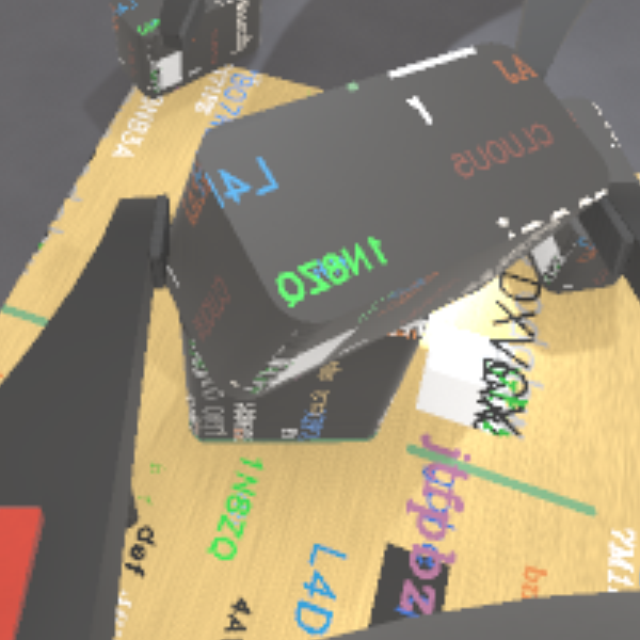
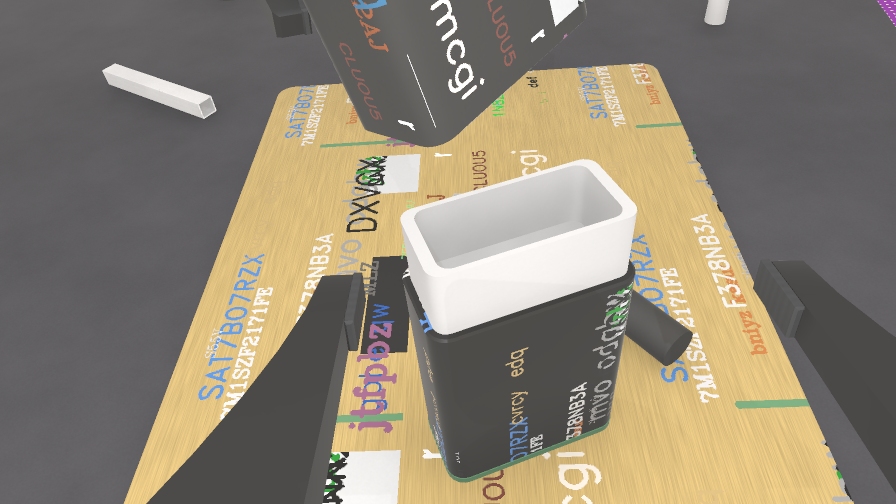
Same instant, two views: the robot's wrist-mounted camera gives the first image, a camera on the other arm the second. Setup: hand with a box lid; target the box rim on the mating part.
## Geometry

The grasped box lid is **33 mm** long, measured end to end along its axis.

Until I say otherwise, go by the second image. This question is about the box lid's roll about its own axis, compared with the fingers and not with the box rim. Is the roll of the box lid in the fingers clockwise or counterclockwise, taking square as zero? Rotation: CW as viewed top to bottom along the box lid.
counterclockwise
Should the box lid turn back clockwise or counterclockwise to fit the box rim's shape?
clockwise
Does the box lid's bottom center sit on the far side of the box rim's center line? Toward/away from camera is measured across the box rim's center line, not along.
yes
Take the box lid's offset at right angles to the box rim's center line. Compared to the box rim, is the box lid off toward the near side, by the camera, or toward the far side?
Toward the far side, 20.3 mm.
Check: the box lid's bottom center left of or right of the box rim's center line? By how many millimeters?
8.2 mm left
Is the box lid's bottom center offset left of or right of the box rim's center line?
left
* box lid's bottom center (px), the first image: [334, 264]
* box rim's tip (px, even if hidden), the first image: [309, 236]
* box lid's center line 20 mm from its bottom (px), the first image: [379, 208]
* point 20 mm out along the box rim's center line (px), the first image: [319, 180]
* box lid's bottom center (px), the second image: [476, 68]
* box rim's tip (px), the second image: [517, 213]
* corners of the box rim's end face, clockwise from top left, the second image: [396, 212], [591, 156], [643, 213], [428, 281]
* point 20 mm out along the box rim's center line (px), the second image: [516, 141]
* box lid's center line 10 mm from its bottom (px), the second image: [463, 28]
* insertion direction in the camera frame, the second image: [0.08, 0.71, 0.70]
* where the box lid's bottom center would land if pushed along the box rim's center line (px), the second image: [481, 162]
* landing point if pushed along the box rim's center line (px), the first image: [318, 333]
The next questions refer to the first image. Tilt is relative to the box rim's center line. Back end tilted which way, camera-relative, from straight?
Toward the camera.
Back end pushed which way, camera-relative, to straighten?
Away from the camera.
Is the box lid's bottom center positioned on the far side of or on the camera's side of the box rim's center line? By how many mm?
21.3 mm to the camera's side
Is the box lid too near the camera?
Yes
